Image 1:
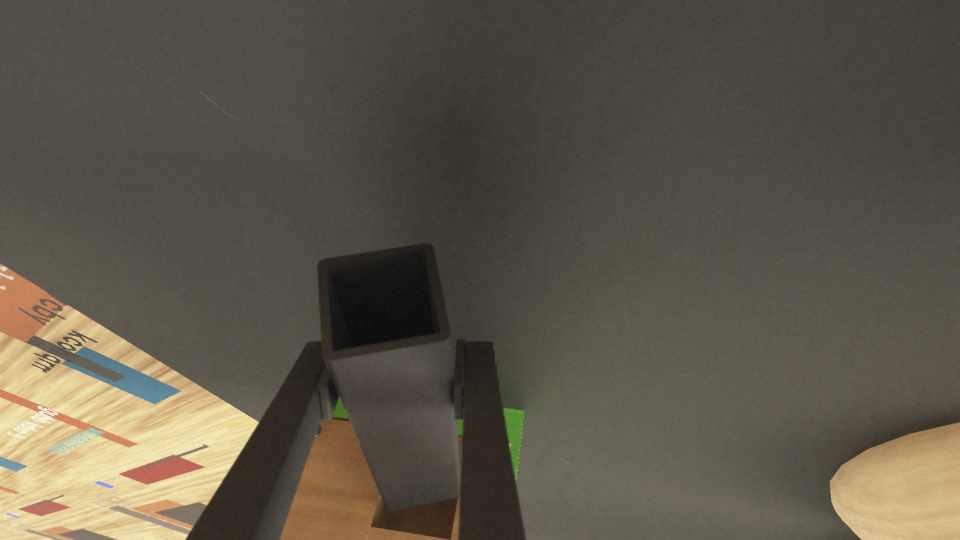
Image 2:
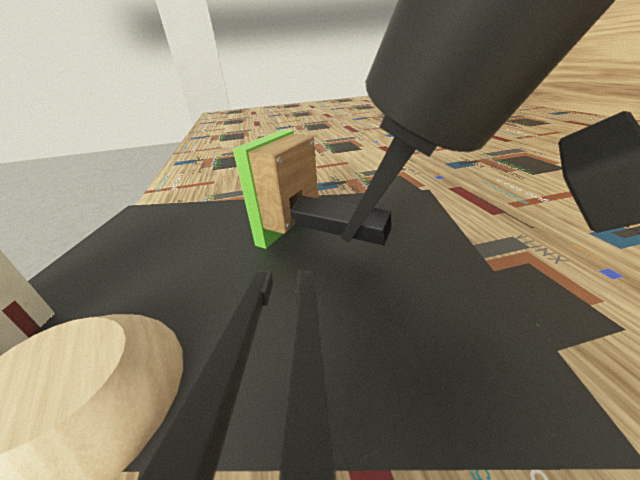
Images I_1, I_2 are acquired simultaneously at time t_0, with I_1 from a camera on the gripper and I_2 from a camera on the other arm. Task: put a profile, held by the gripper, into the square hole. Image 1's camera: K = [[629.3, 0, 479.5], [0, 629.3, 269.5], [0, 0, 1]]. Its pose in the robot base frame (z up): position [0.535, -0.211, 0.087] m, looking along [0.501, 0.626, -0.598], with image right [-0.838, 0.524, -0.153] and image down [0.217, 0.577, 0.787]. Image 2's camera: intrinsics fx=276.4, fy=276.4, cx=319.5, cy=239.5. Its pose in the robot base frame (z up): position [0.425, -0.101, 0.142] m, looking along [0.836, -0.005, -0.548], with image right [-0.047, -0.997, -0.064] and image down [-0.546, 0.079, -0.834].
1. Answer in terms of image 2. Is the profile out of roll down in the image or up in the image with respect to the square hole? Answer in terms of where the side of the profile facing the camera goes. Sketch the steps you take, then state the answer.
Across its tip, its midline runs from (293, 218) to (304, 202)
Matched to the square hole, that would run from (292, 215) to (304, 205)
So it's rolled about 20° down in the image
=> Down

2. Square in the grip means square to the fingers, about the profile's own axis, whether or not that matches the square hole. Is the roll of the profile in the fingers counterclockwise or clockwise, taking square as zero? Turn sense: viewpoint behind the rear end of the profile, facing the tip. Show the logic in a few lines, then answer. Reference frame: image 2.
Across its tip, its midline runs from (293, 218) to (304, 202)
Square in the fingers, that would run from (292, 217) to (304, 204)
So it's rolled about 11° counterclockwise
=> Counterclockwise

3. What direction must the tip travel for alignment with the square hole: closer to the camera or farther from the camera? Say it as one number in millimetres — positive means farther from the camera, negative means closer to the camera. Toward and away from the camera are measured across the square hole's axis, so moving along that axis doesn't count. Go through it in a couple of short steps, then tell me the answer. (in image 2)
Image 2: tip at (298, 210), square hole at (297, 204)
Image 1: tip at (419, 466), square hole at (419, 492)
Let g be the gap along the axis, d the offset away from image 2's camera, and s the offset downward in image 2
s ≈ 4.9 mm
In image 2 it looks 2.7 mm out along the axis: 0.85 g + 0.53 d - 0.01 s = 2.7
In image 1 it looks 6.2 mm out along the axis: 0.32 g + 0.8 d + 0.51 s = 6.2
Solving: g = 0.5 mm, d = 4.4 mm
=> -4.4

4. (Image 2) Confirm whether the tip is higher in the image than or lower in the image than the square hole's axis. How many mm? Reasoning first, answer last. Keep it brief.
Tip at (298, 210), square hole at (297, 204)
Gap along the axis ≈ 0.3 mm
Pushed straight in, it lands at (298, 210)
Its miss has a component of 5.6 px down in the image
Scale that way ≈ 1.15 px/mm
Offset = 5.6 / 1.15 = 4.9 mm
=> Lower, 4.9 mm

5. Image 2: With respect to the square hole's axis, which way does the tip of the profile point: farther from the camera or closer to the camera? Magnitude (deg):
Farther, 1 degree

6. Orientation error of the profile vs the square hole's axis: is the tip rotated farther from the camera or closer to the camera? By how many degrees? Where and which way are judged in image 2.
Farther, 1 degree
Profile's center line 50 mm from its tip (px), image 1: (400, 381)
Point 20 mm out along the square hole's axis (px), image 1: (412, 464)
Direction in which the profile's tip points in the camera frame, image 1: [0.00, 0.60, 0.80]
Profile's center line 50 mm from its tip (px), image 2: (351, 221)
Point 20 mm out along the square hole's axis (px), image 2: (317, 208)
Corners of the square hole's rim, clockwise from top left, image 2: (288, 198), (302, 189), (304, 210), (291, 220)
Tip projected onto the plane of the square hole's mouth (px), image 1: (419, 466)
